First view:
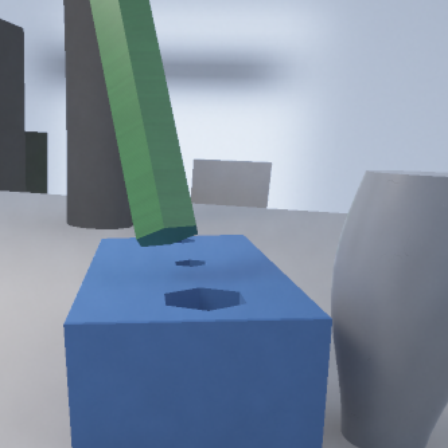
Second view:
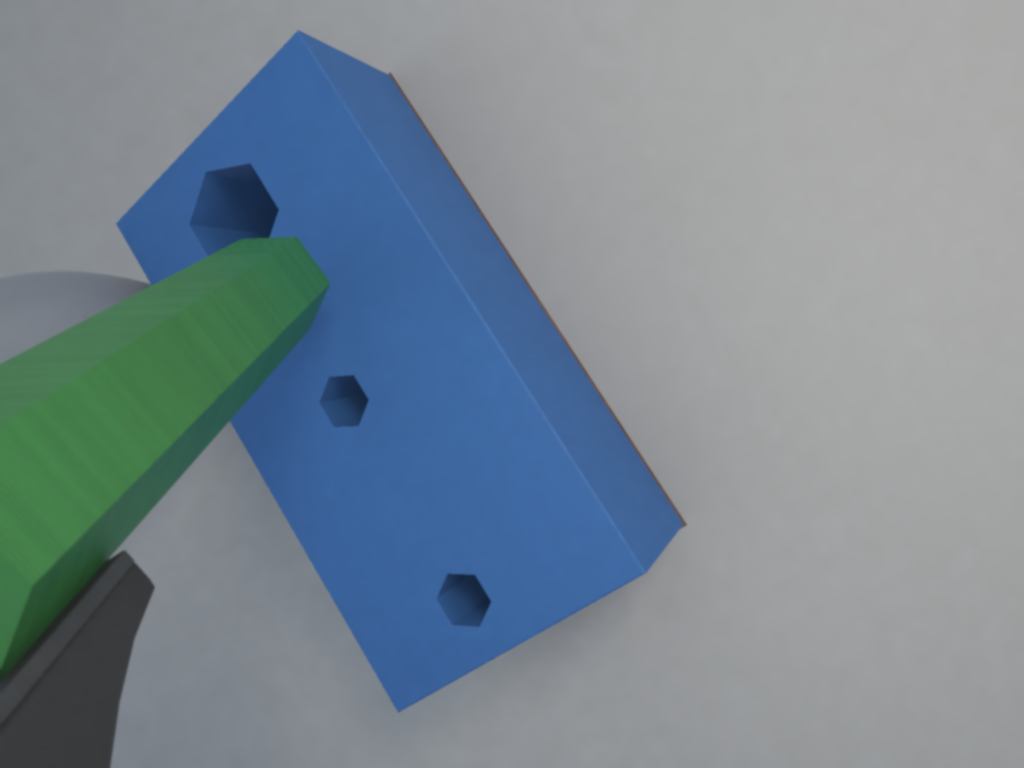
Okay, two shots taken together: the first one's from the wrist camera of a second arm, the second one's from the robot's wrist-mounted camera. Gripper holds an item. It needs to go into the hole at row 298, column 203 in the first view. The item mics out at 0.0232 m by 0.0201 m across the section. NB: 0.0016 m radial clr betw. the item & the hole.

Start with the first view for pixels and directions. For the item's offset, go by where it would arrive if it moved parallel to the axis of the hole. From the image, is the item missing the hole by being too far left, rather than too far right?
Yes

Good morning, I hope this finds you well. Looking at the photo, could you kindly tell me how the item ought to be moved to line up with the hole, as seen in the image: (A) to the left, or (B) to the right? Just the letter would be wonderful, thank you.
B

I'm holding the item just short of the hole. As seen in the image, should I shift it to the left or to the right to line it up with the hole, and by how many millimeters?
To the right, 11.3 mm

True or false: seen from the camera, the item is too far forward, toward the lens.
False

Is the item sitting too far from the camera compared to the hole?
Yes

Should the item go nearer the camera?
Yes

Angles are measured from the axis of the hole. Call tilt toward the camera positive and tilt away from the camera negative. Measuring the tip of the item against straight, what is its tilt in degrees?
+24°

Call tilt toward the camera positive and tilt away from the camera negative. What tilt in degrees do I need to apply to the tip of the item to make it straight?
-24°

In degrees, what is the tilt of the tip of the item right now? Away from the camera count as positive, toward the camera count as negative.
-24°

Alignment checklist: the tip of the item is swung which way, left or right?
right

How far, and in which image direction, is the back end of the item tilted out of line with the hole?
11° to the left

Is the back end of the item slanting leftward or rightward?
It slants leftward.
